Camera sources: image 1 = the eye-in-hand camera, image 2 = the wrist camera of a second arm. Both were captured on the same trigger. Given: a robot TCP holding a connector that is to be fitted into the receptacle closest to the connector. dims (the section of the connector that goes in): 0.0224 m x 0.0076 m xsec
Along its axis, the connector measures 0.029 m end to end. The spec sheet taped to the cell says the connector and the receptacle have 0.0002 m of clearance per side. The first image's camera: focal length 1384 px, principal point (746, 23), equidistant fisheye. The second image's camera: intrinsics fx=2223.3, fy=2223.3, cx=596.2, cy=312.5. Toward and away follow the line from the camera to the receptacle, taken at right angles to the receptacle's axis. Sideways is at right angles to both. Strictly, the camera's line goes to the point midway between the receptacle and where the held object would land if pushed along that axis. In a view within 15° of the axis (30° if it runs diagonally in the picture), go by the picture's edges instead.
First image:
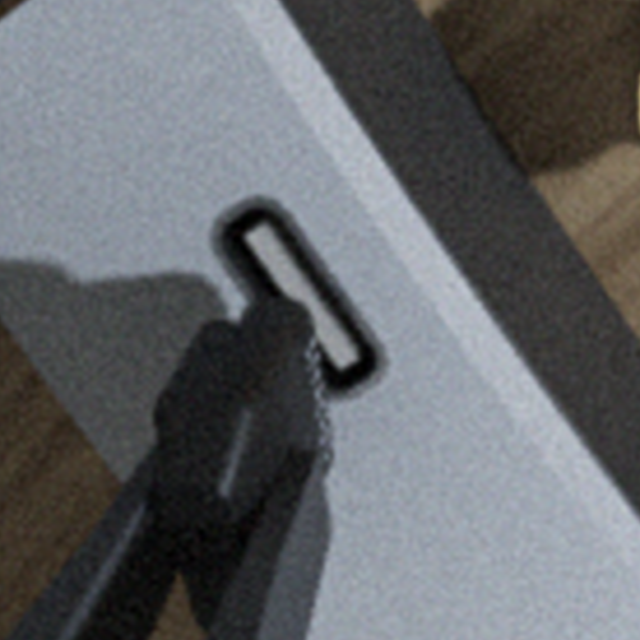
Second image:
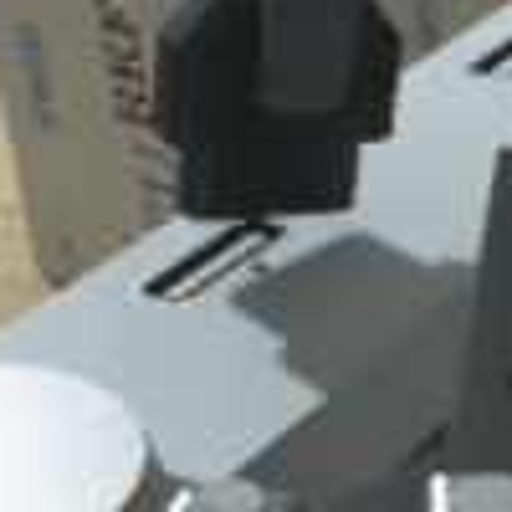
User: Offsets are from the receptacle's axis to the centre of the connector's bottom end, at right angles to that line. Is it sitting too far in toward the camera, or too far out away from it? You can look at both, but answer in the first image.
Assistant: Too far out away from it
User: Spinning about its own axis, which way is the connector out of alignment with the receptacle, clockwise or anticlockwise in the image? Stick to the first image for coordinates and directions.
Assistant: It's out clockwise.
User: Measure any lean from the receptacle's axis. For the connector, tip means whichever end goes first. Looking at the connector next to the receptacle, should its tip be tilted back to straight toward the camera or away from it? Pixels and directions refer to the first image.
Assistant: Its tip should be tilted back away from the camera.
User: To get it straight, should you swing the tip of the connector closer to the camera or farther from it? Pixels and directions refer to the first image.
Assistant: farther
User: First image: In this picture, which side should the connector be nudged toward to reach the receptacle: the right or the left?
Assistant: It should be nudged toward the left.
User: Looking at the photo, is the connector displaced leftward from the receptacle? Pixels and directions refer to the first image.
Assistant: No
